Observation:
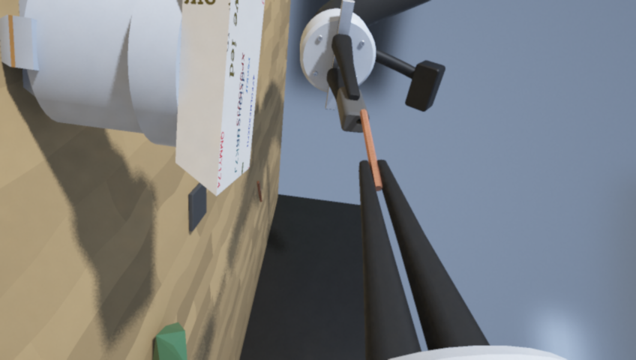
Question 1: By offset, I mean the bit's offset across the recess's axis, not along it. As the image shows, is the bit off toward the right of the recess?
Yes

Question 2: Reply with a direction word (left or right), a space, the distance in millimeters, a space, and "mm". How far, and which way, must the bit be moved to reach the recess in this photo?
left 4.0 mm

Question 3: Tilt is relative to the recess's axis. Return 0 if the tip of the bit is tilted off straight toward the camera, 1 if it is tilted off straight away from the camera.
0

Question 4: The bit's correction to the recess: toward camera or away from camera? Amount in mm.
Away from camera, 6.9 mm.

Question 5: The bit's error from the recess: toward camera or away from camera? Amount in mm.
Toward camera, 6.9 mm.

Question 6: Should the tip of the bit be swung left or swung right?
It should be swung left.

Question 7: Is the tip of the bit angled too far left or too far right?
Too far right
